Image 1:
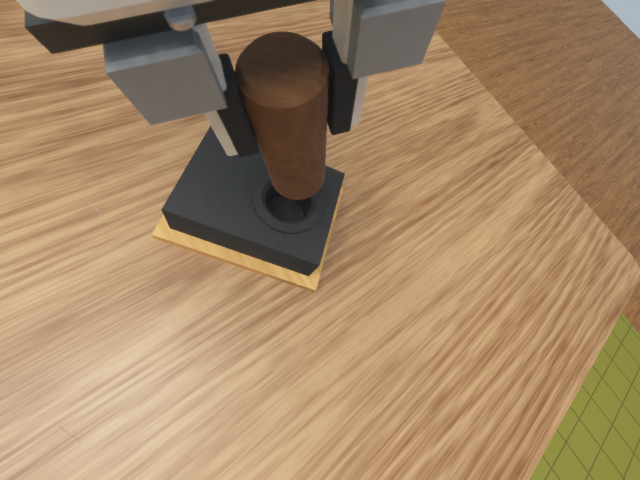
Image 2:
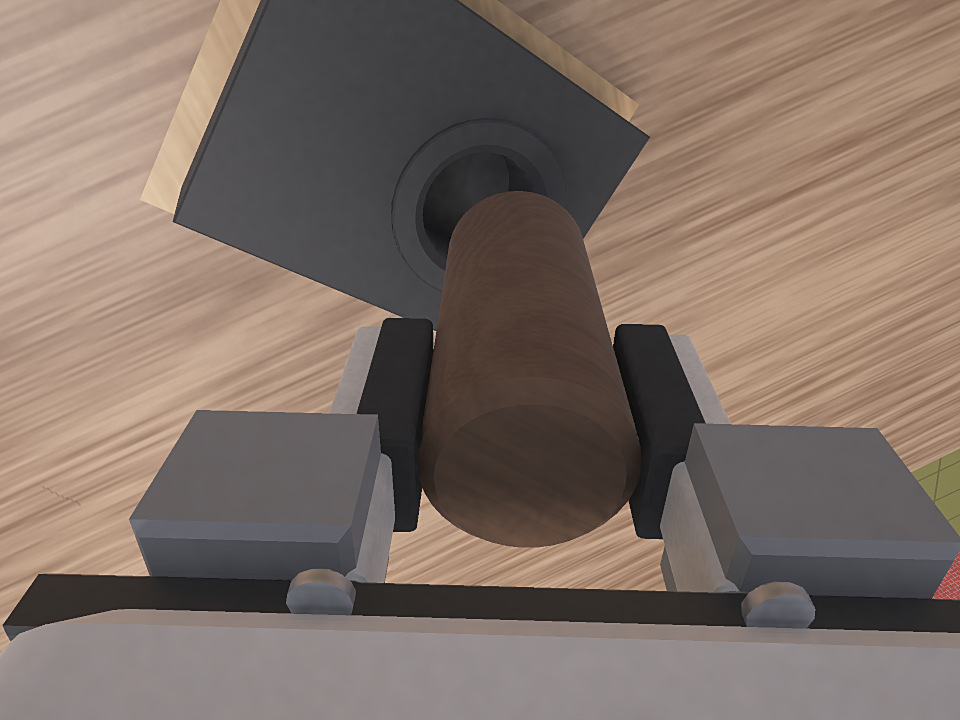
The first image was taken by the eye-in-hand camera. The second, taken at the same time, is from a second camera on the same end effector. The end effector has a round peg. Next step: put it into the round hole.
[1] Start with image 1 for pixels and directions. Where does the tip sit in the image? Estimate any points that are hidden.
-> (298, 176)
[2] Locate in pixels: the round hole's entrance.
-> (289, 198)
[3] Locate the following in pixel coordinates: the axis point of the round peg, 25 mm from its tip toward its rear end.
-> (293, 145)
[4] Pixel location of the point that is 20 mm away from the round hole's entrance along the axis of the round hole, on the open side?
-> (297, 178)
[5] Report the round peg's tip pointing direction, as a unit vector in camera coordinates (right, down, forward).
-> [0.00, 0.27, 0.96]
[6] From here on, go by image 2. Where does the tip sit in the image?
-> (515, 252)
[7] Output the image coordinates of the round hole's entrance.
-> (483, 215)
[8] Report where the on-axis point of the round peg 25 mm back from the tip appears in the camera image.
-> (519, 318)
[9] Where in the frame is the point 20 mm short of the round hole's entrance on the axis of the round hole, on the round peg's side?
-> (513, 250)
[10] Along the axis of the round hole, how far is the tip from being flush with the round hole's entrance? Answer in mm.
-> 21.5 mm
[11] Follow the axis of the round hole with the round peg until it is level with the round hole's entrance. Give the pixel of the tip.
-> (482, 214)
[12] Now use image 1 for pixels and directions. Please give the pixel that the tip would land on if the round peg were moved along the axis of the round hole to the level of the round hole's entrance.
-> (289, 198)
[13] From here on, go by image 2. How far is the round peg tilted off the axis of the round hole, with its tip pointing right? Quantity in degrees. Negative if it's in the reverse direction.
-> 18
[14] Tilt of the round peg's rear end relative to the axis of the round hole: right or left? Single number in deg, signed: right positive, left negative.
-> -18
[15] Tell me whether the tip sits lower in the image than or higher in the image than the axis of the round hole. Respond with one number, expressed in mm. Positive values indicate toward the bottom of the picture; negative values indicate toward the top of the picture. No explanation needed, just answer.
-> 0.0
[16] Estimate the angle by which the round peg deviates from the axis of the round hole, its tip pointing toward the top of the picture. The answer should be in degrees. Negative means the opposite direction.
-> 1
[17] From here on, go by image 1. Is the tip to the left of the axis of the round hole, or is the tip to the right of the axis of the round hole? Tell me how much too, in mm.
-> 0.1 mm left
